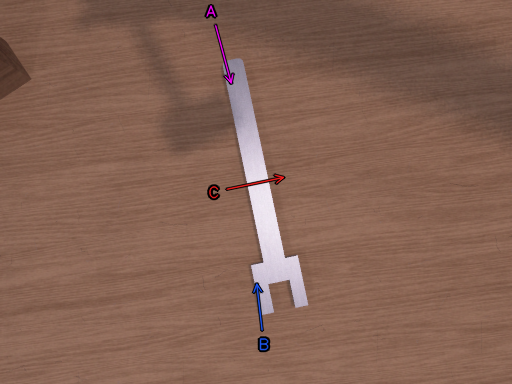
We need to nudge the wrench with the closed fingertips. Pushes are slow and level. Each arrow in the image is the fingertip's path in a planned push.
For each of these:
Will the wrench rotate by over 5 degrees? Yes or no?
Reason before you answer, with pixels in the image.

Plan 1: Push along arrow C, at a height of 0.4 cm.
Center of mass: (260, 194)
Path: (226, 189) to (283, 177)
Looking along the push, its line passes 1.2 cm left of the center of mass.
Pushing on the left turns it clockwise.
Answer: Yes
